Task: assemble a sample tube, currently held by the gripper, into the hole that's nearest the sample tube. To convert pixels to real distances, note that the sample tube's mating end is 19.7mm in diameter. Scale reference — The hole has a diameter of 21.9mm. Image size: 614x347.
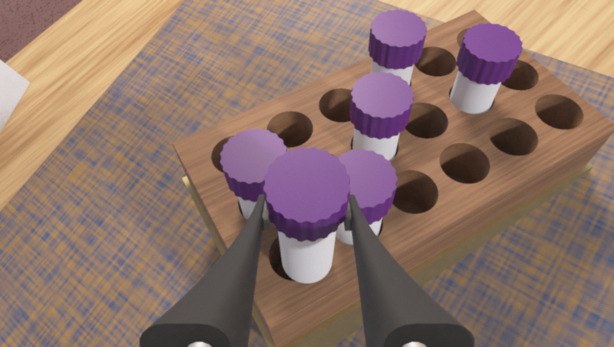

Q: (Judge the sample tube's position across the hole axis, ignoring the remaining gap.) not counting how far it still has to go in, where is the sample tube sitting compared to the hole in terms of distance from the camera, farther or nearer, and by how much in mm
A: nearer, 2.8 mm
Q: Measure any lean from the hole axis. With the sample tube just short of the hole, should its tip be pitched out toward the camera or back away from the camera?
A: Out toward the camera
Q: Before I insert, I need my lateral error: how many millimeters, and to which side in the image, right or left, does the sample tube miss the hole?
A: 4.1 mm, right
